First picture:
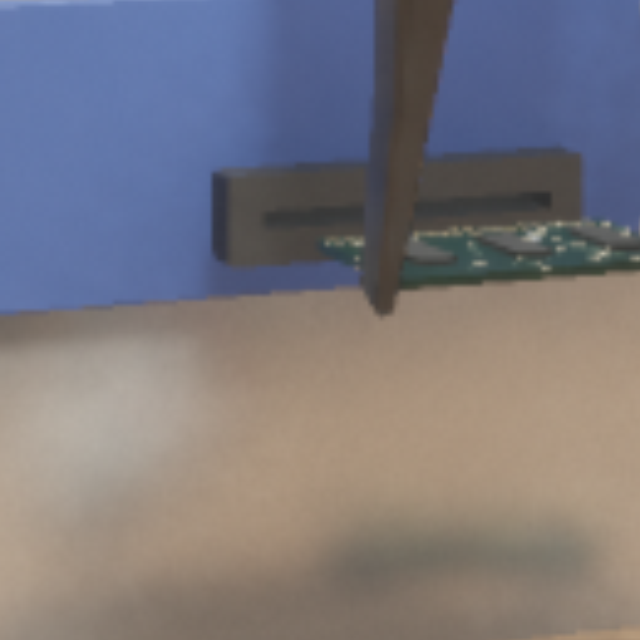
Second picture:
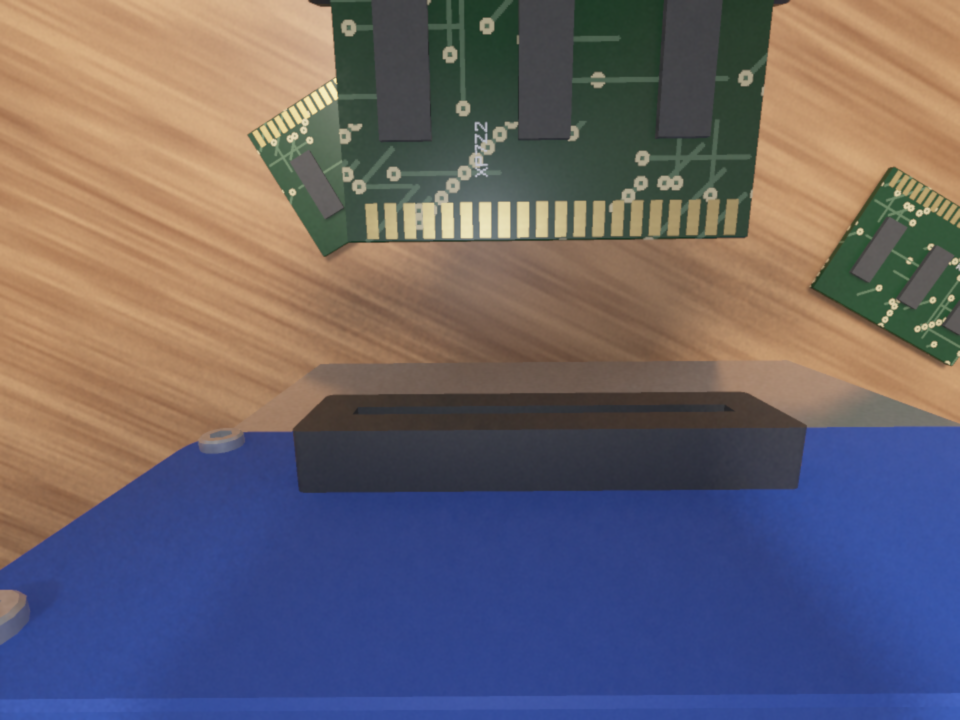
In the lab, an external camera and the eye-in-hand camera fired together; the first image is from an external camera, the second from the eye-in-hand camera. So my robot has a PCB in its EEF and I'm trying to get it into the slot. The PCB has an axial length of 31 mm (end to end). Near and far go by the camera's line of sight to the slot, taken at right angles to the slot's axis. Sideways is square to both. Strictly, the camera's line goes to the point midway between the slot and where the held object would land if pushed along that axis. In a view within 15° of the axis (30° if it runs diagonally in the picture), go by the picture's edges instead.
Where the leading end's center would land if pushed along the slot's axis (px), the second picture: (542, 408)
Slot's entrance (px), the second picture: (542, 409)
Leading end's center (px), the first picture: (460, 234)
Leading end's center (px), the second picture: (546, 240)
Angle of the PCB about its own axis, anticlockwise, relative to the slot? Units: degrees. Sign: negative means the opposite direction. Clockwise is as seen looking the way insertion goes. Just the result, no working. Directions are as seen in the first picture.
0
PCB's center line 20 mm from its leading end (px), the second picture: (550, 33)
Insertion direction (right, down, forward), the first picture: [-0.41, -0.17, 0.90]
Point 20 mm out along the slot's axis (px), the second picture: (546, 232)
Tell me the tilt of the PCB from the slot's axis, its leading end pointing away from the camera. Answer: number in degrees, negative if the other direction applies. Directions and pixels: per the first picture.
0
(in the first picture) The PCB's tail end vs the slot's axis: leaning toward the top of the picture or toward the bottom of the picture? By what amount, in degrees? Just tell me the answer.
0°
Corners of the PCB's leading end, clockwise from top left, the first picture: (318, 239), (599, 218), (599, 229), (318, 251)
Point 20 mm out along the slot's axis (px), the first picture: (463, 234)
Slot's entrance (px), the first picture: (409, 210)
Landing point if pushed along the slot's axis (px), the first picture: (409, 211)
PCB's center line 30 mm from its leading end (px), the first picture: (547, 271)
